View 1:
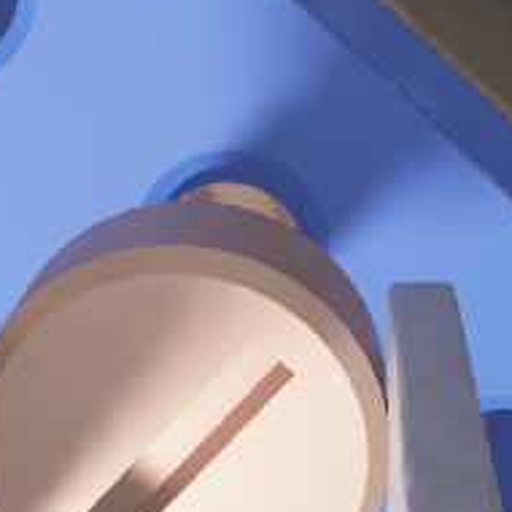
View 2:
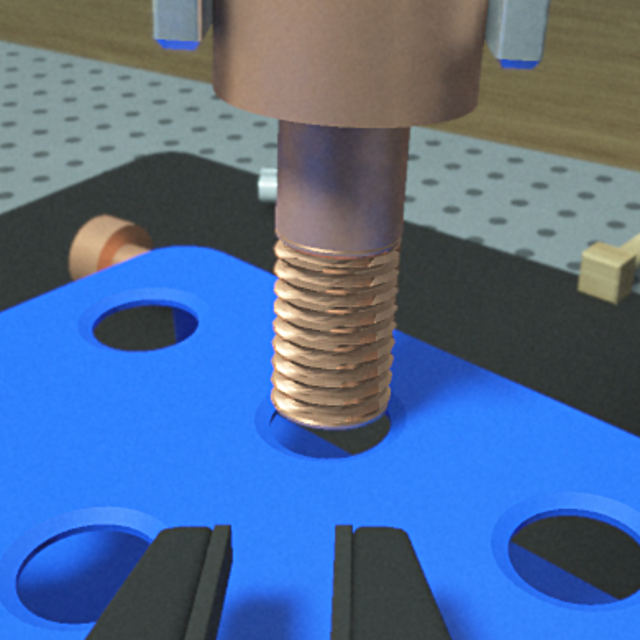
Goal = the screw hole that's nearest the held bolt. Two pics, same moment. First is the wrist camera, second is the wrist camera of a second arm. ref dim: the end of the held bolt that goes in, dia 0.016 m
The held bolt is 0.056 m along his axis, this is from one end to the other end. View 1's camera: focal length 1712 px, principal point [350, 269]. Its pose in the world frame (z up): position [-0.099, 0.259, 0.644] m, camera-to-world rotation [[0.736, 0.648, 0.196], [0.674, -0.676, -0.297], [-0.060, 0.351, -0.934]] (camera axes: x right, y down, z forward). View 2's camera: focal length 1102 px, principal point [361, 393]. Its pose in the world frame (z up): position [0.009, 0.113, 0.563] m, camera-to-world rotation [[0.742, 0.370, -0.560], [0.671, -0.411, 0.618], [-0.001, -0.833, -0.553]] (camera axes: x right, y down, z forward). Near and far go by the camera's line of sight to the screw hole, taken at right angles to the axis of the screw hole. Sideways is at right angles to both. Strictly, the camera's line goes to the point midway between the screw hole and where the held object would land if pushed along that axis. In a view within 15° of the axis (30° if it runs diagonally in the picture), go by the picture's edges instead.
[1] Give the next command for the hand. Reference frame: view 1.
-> Tilt the held bolt's tail end 6 degrees away from the viewer, pivoting on its leading end. Then slide it straight in.
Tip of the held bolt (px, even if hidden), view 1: [229, 253]
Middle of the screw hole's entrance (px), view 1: [232, 244]
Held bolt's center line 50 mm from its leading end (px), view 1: [183, 427]
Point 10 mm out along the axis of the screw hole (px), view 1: [219, 279]
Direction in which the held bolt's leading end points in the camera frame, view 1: [0.00, -0.27, 0.96]
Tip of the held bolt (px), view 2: [330, 402]
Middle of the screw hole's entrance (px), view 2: [330, 416]
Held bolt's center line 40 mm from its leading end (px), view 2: [345, 100]
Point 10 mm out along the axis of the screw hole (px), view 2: [329, 352]
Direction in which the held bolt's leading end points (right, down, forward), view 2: [-0.06, 0.88, 0.47]
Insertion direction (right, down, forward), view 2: [0.00, 0.83, 0.55]
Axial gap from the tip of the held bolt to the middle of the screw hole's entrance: 2.3 mm
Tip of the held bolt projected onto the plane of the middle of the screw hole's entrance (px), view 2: [330, 417]
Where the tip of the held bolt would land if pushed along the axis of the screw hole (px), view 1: [232, 246]

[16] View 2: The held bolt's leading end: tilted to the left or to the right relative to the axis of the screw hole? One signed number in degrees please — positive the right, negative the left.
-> -4

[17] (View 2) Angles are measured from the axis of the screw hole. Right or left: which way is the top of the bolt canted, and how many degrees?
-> Right, 4 degrees
